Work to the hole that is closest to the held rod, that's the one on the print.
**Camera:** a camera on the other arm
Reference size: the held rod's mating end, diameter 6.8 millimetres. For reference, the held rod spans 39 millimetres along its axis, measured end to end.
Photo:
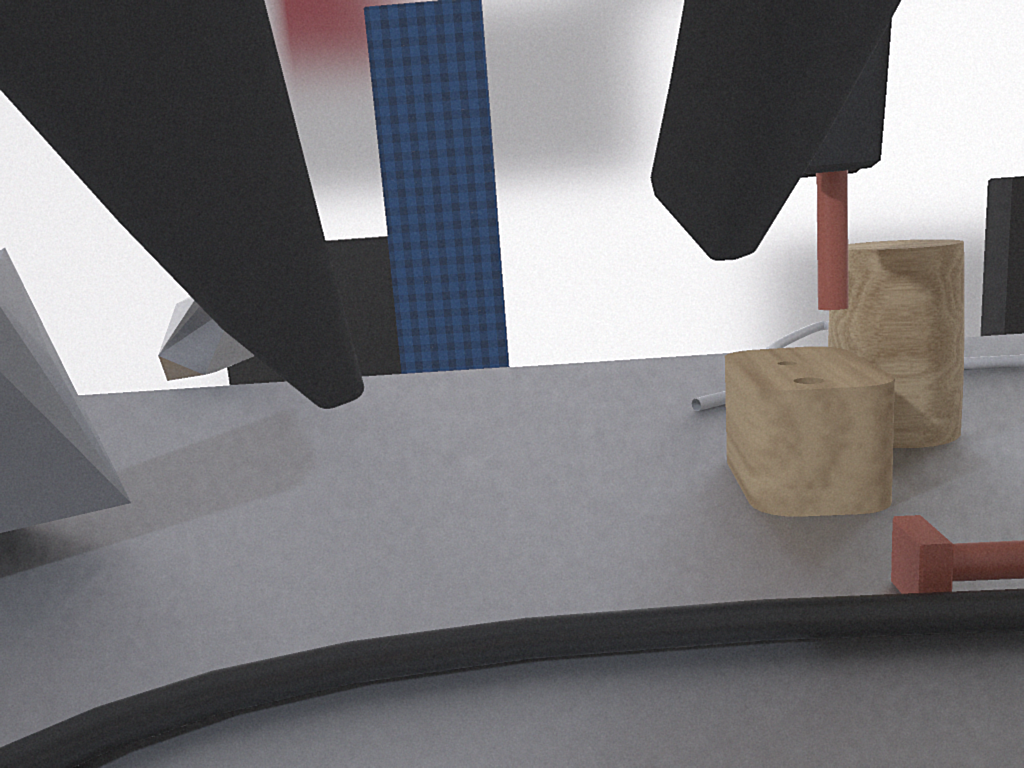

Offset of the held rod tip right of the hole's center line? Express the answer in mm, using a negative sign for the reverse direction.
5

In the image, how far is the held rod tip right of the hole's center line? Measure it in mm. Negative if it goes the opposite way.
5

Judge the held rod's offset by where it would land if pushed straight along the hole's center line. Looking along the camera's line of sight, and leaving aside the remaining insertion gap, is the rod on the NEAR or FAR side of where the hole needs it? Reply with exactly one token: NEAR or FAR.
FAR

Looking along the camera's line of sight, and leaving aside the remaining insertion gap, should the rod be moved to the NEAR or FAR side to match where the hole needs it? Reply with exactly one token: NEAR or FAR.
NEAR

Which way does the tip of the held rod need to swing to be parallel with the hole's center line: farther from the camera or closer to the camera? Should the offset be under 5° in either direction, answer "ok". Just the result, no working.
ok

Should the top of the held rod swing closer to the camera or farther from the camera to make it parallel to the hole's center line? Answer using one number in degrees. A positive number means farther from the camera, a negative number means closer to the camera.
-2

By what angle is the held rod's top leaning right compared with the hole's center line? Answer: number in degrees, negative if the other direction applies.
-1
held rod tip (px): (833, 308)
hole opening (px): (808, 380)
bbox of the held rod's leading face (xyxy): [818, 307, 848, 310]
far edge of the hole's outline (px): (809, 377)
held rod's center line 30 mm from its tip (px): (831, 177)
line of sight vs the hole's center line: 78°
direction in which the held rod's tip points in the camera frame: [0.08, 0.98, 0.17]
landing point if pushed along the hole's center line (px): (832, 376)
